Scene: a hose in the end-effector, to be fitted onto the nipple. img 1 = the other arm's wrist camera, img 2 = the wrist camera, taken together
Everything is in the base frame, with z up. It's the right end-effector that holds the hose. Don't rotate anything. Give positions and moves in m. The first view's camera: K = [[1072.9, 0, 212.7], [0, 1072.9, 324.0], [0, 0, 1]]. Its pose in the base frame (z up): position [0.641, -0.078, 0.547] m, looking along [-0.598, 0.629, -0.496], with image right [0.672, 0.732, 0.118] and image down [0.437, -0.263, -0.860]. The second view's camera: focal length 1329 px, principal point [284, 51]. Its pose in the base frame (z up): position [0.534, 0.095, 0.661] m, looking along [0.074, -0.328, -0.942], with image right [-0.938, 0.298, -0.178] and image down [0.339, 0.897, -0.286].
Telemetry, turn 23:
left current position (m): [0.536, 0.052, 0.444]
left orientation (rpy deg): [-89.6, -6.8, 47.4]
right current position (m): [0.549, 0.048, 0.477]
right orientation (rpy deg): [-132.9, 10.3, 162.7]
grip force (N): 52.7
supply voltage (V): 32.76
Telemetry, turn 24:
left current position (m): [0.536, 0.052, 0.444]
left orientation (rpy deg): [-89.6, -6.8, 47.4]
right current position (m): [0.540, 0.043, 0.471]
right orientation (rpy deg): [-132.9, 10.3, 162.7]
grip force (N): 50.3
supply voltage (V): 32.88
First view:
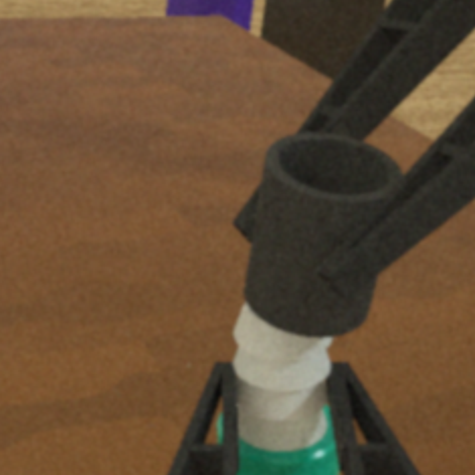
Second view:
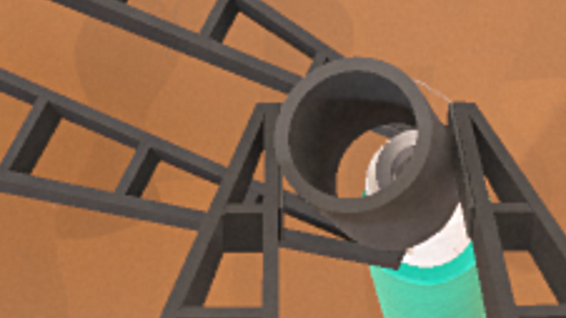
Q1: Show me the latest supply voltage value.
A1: 32.88 V
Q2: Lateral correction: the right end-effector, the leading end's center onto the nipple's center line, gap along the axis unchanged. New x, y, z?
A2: [0.536, 0.042, 0.471]
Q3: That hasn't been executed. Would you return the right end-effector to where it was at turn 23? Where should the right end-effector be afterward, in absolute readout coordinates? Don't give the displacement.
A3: [0.549, 0.048, 0.477]
